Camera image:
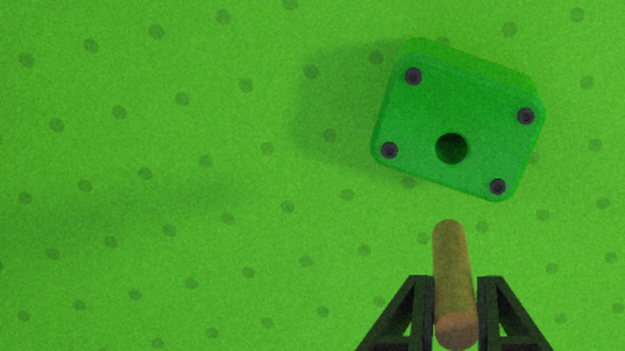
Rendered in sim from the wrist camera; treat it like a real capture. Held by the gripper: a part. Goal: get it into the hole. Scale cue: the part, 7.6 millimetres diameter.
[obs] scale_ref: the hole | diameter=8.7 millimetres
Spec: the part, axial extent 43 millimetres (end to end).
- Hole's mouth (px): [451, 149]
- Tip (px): [448, 234]
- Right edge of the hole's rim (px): [468, 150]
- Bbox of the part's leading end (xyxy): [431, 219, 465, 250]
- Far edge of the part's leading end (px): [448, 250]
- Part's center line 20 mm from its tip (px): [452, 272]
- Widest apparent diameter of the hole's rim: 33 px
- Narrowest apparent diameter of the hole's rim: 32 px
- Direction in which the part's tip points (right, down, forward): [-0.07, -0.38, 0.92]
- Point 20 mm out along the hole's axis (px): [450, 175]
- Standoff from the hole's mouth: 32 mm
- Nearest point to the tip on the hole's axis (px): [449, 194]
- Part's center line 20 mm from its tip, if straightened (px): [447, 276]

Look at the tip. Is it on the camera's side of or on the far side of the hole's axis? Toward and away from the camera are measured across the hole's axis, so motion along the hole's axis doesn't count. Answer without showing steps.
Far side

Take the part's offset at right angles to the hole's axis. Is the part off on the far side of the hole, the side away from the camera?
Yes

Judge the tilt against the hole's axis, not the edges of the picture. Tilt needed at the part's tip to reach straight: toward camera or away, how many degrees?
Toward, 2.4°

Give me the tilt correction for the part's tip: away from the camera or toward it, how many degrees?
Toward the camera, 2.4°
